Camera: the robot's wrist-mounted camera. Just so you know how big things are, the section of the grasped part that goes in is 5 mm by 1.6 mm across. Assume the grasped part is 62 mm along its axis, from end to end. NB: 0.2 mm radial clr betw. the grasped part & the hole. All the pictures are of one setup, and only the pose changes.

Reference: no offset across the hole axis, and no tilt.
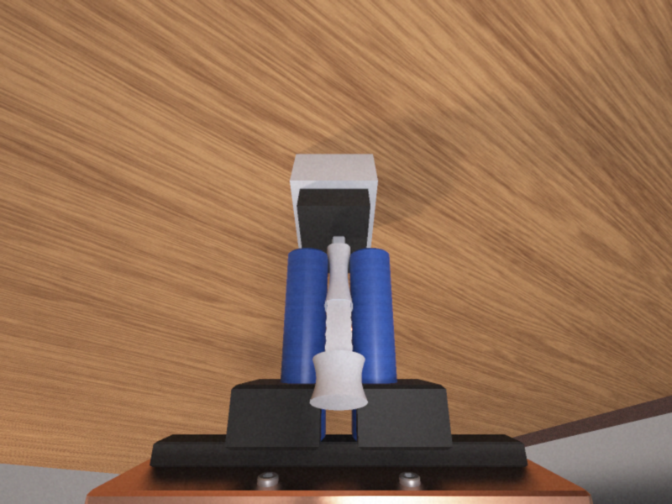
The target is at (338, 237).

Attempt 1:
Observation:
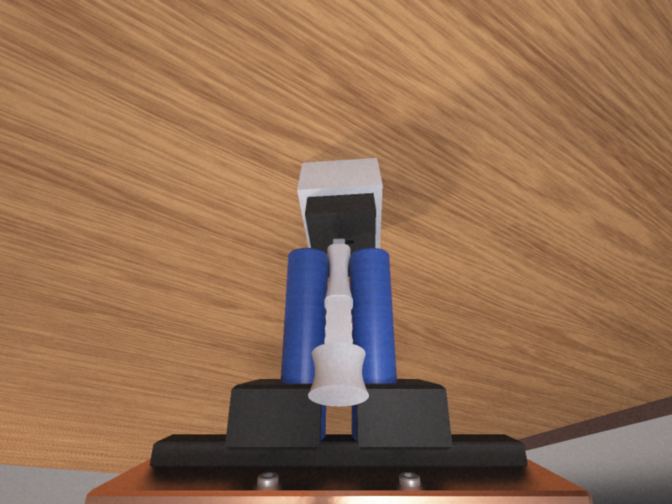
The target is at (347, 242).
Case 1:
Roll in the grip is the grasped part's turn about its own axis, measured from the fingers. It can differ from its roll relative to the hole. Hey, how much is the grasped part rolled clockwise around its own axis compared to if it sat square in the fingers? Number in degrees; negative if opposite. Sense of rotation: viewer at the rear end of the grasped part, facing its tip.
0

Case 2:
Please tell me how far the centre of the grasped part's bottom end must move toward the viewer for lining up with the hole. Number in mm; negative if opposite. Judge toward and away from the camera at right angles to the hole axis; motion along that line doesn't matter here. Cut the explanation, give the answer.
-2.3

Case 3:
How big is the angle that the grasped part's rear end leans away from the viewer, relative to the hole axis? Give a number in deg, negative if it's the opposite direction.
-5
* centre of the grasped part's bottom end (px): (338, 240)
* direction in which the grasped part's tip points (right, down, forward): [0.00, -0.64, 0.77]

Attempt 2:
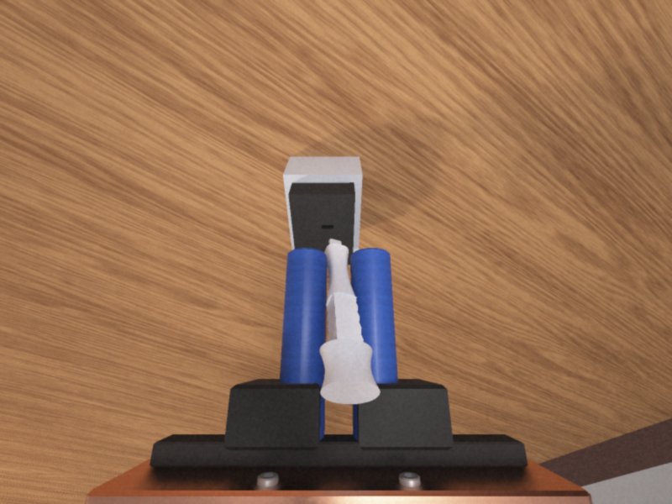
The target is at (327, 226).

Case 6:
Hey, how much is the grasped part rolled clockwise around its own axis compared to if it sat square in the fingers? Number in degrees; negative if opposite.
19

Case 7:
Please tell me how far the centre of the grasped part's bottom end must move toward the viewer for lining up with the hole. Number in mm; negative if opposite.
-0.2
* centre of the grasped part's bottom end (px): (335, 241)
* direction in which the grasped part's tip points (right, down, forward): [-0.07, -0.61, 0.79]

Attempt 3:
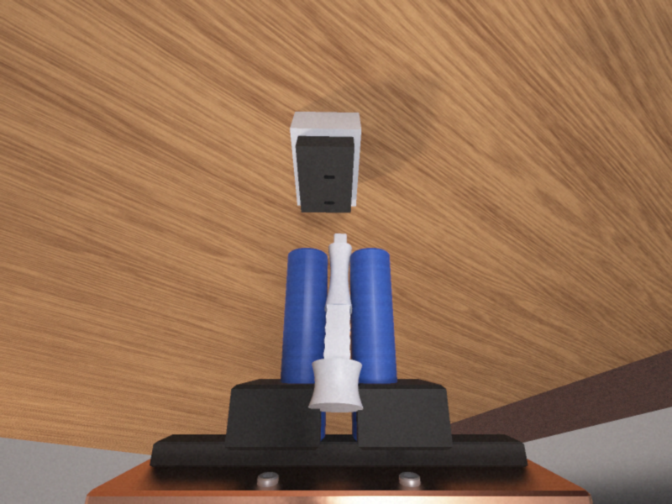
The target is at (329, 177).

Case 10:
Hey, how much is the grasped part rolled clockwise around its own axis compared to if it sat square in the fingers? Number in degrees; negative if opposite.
0

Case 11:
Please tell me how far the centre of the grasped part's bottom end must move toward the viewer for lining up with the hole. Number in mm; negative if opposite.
2.6

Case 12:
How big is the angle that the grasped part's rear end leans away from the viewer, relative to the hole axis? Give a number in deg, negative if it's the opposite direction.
6
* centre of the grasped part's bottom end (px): (340, 235)
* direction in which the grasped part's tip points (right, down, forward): [0.02, -0.77, 0.63]
